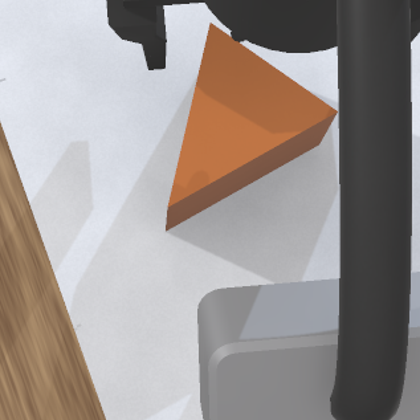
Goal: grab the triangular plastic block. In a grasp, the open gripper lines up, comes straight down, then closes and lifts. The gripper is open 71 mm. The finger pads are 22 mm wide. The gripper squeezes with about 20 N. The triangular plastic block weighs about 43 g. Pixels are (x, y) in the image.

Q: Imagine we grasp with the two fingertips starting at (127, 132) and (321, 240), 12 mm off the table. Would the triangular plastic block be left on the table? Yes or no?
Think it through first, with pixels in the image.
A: Way in: clear.
The fingers overlap it by 25 mm from their tips.
Width at the pads: 25 mm
Once gripped, the pads press on it about 25° from head-on.
Weight: about 43 g
Center of mass: (234, 130), 15 mm horizontally from the middle of where it's gripped
The pads can hold that.
Answer: No
